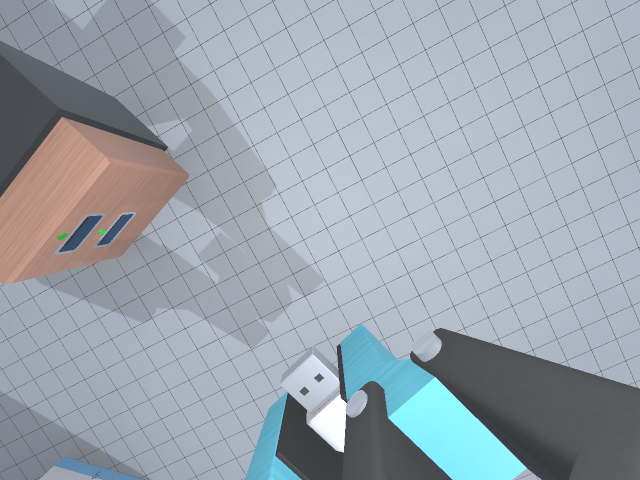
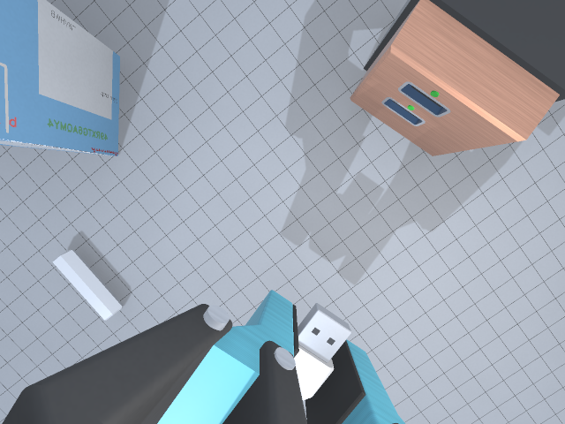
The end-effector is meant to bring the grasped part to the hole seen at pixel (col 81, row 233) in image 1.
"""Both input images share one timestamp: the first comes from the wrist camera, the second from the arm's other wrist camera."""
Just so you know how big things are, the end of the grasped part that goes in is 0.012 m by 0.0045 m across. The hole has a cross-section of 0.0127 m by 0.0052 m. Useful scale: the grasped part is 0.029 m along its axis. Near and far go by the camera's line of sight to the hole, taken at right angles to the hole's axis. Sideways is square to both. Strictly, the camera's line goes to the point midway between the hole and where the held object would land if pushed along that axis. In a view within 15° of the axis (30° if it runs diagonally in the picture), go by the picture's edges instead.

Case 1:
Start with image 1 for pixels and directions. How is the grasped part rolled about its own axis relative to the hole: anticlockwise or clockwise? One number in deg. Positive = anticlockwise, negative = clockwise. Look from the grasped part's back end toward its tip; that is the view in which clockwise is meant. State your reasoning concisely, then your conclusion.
Across its tip, its midline runs from (280, 379) to (312, 349)
Matched to the hole, that would run from (280, 379) to (312, 349)
So it's rolled about 0°
So: 0

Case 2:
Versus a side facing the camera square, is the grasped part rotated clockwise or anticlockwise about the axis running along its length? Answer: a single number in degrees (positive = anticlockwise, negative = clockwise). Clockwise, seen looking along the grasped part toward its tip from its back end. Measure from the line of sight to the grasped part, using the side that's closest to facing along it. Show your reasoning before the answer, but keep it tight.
Across its tip, its midline runs from (280, 379) to (312, 349)
Square to the camera, that would run from (280, 384) to (311, 345)
So it's rolled about 26° anticlockwise
So: +26

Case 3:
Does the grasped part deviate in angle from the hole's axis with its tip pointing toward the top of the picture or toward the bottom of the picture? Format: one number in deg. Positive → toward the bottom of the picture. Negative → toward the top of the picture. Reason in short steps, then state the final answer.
Tip at (296, 364)
10 mm back along its center line: (323, 390)
If it were straight, that would be at (324, 389)
The difference has a component of 0.8 px toward the bottom of the picture
At about 4.11 px/mm, that's 0.8 / 4.11 = 0.2 mm
Its back end leans asin(0.2 / 10) = 1° that way, so its tip points toward the top of the picture
So: -1

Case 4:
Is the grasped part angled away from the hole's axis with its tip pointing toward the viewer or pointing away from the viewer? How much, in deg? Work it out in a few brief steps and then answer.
If it were straight, the grasped part would be seen about 105° from end-on
It's seen about 107° from end-on
Its back end leans 107 - 105 = 2° away from the viewer, so its tip points toward the viewer
So: Toward, 2 degrees

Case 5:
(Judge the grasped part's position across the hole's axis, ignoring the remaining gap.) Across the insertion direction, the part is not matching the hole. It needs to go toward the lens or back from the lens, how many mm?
Back from the lens, 8.5 mm.

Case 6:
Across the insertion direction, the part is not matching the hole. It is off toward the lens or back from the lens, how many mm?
Toward the lens, 8.5 mm.

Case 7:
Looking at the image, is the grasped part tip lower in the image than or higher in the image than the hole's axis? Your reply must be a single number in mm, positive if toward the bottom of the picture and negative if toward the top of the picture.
-10.7

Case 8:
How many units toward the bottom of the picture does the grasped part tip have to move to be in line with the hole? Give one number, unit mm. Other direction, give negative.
+10.7
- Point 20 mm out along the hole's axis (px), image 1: (140, 285)
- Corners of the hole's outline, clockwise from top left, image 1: (87, 216), (103, 215), (75, 249), (57, 252)
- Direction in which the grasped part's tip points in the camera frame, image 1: [-0.70, -0.70, -0.08]
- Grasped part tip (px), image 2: (333, 316)
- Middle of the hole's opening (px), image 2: (423, 100)
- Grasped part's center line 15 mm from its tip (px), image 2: (304, 355)
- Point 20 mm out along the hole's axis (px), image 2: (380, 163)
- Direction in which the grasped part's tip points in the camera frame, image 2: [0.57, -0.81, -0.12]
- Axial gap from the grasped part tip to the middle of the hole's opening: 63.7 mm
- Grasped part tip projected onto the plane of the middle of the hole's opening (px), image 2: (468, 126)
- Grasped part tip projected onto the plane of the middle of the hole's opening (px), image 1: (107, 194)

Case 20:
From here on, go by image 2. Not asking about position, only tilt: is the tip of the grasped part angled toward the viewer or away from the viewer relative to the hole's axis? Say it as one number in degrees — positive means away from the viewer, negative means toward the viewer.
0
